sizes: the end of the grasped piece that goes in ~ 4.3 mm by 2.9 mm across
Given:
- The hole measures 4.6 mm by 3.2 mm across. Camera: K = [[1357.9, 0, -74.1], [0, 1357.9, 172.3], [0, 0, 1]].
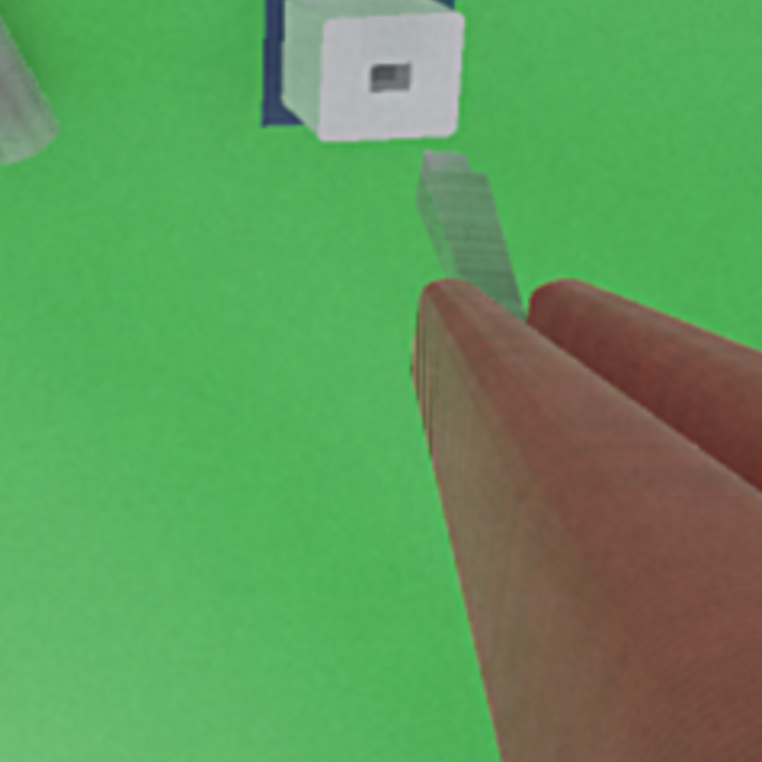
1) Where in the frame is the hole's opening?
(390, 77)
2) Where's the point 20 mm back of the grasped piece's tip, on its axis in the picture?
(477, 269)
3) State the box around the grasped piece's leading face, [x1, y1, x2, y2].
[418, 150, 464, 175]
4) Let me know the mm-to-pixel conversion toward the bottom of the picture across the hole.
8.8
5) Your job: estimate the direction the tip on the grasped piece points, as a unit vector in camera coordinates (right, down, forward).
[0.15, -0.52, 0.84]
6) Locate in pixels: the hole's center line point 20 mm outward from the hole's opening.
(460, 125)
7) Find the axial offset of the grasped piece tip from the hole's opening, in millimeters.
7.1 mm
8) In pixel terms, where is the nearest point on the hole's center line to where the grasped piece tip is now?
(413, 93)
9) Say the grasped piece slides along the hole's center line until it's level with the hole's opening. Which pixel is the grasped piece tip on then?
(418, 144)
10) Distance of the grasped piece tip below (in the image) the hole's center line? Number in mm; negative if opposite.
+7.8
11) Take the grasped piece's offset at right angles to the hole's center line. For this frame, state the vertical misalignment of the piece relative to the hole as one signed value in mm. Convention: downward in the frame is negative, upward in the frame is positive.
-7.8 mm
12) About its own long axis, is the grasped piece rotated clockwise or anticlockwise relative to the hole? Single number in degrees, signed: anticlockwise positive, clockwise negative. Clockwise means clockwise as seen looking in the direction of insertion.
-3
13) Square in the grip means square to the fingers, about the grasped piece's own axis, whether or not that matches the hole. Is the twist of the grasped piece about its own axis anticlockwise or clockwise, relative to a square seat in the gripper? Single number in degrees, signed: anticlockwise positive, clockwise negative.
+1
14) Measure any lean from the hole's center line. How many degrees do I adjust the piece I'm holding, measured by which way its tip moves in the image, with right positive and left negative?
-9°
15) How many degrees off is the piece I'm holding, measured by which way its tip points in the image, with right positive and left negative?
9°
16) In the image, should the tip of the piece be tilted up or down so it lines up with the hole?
down
